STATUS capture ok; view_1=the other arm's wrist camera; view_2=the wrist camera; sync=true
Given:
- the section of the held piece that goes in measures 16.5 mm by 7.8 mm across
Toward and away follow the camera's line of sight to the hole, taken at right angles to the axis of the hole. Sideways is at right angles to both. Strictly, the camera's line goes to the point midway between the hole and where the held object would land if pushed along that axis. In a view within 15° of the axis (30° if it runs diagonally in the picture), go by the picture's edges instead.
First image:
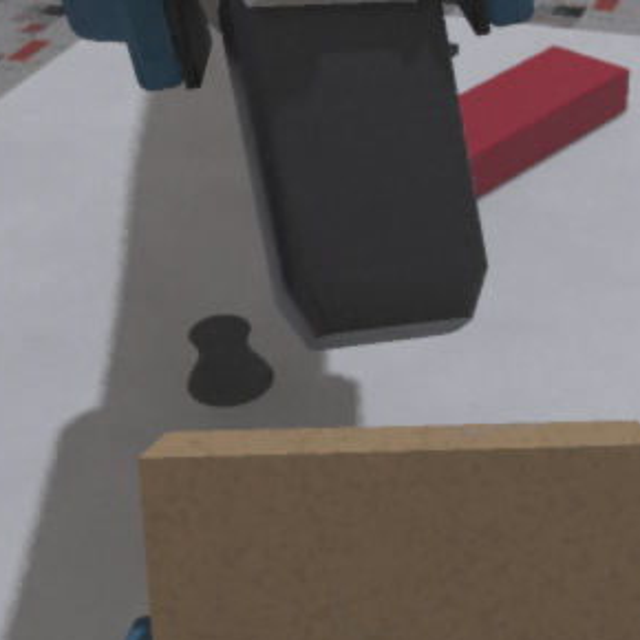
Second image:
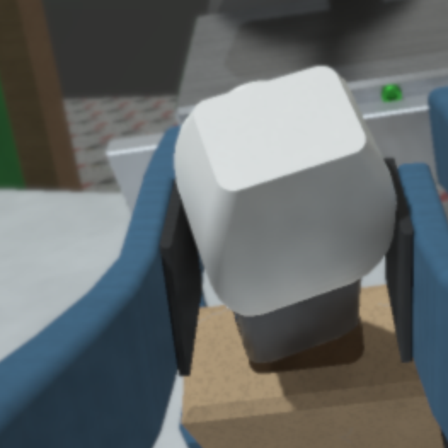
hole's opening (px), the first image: [396, 427]
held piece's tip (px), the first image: [390, 334]
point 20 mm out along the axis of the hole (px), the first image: [387, 157]
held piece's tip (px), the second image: [298, 330]
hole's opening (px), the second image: [305, 341]
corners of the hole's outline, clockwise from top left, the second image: [248, 321], [361, 307], [365, 362], [248, 376]
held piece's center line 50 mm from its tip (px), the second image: [280, 141]
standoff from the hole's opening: 7 mm
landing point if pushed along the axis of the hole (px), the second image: [307, 351]
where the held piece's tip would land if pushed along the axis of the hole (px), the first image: [393, 427]
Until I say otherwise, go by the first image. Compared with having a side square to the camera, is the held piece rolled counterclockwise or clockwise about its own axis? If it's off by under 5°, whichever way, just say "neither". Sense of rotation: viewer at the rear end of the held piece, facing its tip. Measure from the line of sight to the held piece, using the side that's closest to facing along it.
counterclockwise
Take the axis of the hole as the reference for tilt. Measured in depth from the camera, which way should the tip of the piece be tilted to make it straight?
Away from the camera
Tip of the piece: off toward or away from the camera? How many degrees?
Toward, 5.4°
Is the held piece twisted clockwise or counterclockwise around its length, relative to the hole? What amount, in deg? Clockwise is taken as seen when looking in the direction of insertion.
counterclockwise, 17.0°
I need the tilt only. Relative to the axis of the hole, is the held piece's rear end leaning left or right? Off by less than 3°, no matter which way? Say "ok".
left
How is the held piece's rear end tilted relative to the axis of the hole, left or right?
left
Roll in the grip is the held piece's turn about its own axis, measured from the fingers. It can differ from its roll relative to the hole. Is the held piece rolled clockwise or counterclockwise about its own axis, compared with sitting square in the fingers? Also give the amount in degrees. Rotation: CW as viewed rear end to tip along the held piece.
counterclockwise, 17.0°
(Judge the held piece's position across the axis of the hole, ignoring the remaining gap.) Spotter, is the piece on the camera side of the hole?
No
